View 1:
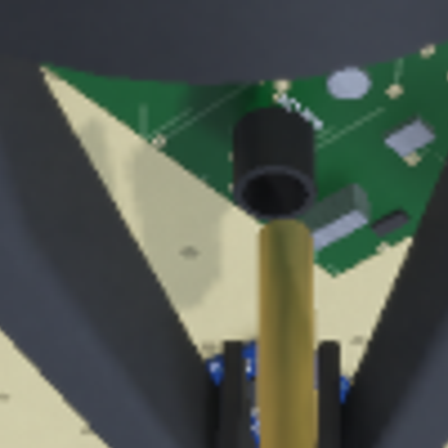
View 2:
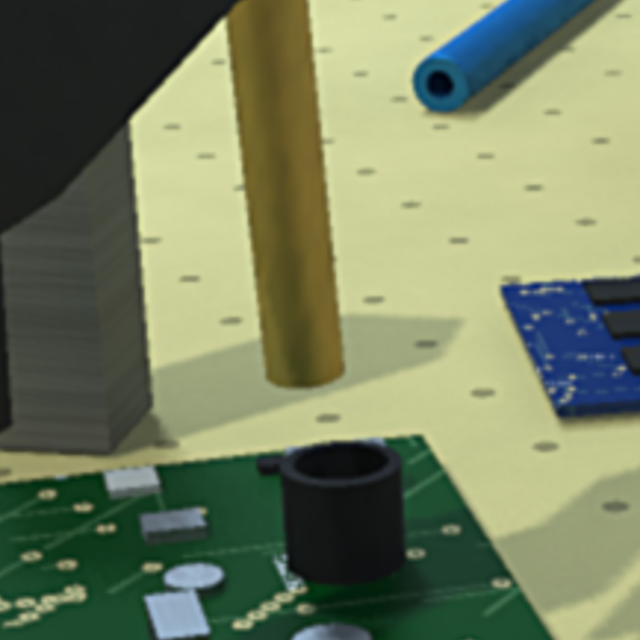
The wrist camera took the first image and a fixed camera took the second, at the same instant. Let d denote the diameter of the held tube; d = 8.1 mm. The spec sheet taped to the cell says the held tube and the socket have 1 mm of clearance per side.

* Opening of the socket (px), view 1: (275, 194)
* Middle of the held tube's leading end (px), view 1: (285, 238)
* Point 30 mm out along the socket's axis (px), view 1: (278, 363)
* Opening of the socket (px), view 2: (340, 462)
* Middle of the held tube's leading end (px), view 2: (305, 372)
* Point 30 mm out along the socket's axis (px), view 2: (325, 185)
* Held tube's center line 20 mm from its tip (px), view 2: (285, 188)
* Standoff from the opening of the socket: 11.1 mm
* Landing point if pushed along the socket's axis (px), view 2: (311, 473)
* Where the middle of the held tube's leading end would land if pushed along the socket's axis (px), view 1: (283, 177)
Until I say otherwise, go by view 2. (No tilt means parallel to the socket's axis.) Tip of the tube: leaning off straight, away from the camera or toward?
Away
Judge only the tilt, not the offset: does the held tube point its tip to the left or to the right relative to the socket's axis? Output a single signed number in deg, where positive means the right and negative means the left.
+2
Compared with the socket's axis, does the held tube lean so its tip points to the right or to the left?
Right
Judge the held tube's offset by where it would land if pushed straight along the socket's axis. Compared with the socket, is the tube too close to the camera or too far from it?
Too close
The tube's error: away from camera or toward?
Toward the camera.
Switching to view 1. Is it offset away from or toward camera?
Toward
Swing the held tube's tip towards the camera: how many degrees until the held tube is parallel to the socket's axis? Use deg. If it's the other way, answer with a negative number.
+5
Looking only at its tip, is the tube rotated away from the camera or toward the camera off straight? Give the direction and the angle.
Away from the camera, 5°
